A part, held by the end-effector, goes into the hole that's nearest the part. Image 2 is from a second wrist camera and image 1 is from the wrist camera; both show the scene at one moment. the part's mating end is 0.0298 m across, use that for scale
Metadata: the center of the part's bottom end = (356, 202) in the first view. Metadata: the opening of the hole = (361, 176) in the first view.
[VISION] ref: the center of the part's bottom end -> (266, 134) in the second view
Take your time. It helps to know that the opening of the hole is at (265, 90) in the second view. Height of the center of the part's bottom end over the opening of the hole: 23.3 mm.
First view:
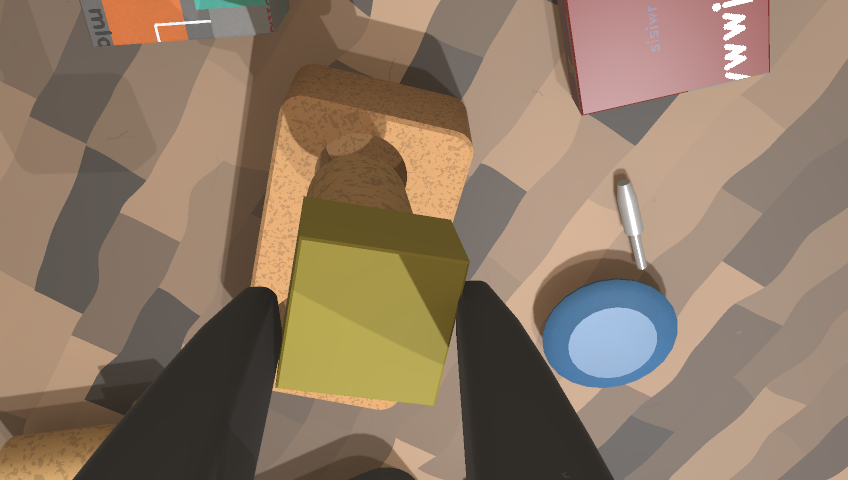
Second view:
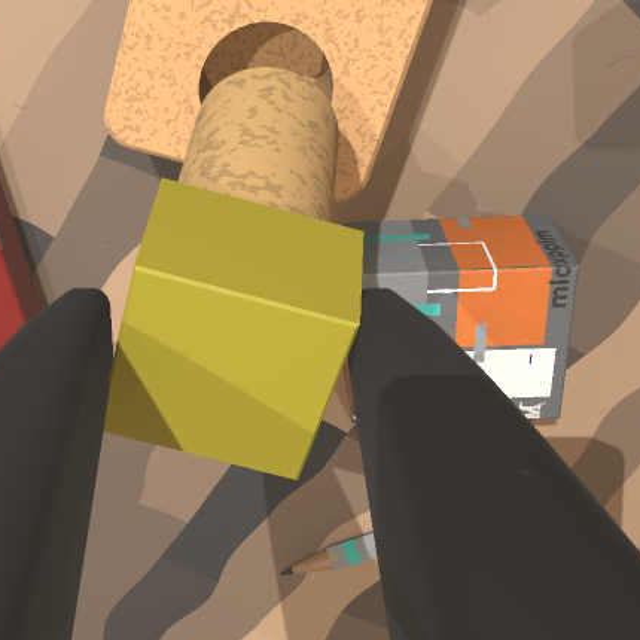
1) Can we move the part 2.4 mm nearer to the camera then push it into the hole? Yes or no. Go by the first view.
No. That move goes the wrong way. Tilt the part's back end 5° to the left and 10° further from the camera, pivoting on its tip. Shift the part 2.4 mm further from the camera. Then slide it straight in.
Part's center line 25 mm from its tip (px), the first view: (360, 231)
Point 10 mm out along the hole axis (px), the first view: (359, 189)
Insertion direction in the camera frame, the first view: [-0.01, -0.50, 0.87]
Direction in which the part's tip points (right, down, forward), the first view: [-0.12, -0.36, 0.93]
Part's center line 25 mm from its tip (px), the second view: (255, 196)
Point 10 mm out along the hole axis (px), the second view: (267, 103)
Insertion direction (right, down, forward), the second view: [0.00, -0.50, 0.87]
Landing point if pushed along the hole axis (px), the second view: (264, 100)
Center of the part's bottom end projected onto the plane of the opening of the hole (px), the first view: (361, 169)
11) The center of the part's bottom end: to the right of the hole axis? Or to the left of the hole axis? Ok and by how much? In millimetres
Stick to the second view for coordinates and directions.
0.6 mm left
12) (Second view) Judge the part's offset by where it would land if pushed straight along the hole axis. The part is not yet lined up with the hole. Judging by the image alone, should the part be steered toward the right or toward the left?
Toward the right
